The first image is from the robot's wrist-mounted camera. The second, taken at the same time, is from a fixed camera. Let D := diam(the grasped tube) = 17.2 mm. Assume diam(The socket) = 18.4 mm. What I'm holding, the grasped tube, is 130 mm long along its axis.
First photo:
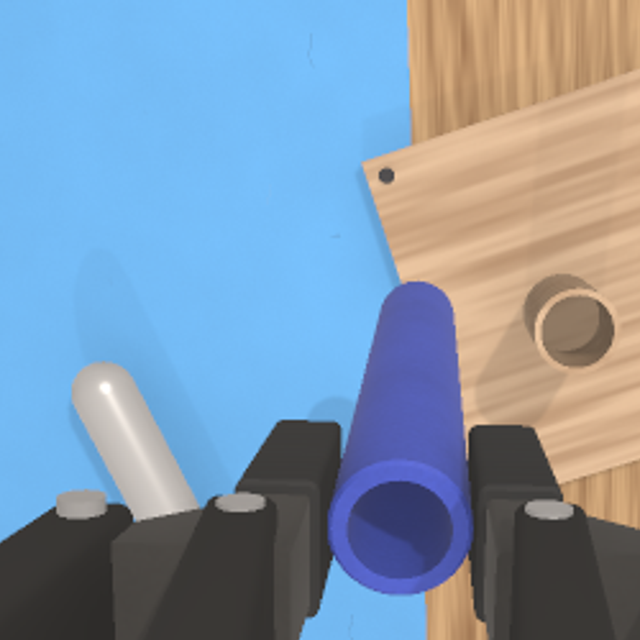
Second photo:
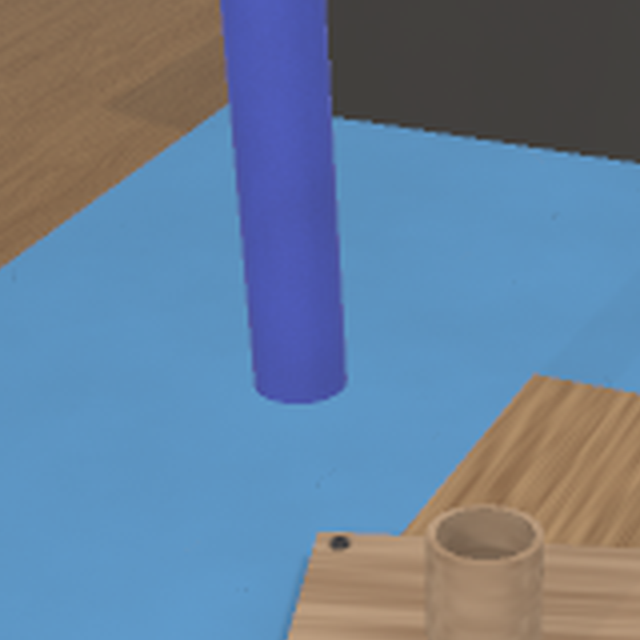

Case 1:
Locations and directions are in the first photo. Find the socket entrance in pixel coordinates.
(577, 331)
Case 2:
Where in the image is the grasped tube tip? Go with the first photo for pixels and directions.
(416, 318)
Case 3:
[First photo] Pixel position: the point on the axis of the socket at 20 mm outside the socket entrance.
(588, 345)
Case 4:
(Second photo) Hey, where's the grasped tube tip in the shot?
(300, 381)
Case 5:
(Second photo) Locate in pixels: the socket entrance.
(485, 533)
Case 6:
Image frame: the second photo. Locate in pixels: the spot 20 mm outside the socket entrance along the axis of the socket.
(486, 436)
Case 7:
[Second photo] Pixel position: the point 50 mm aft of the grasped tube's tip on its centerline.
(281, 121)
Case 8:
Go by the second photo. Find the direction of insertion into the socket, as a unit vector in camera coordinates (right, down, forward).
[-0.03, 0.81, 0.58]
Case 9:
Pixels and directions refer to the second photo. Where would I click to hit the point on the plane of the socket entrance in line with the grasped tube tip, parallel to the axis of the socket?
(304, 474)
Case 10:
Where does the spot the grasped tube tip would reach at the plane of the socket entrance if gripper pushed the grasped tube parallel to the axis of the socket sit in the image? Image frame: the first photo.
(417, 306)
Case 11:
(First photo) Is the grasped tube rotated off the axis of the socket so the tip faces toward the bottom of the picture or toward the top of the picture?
up
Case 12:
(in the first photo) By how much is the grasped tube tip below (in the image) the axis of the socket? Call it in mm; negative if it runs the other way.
-6.3
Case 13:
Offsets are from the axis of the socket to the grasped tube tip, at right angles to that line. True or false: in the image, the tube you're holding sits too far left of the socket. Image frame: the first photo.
True
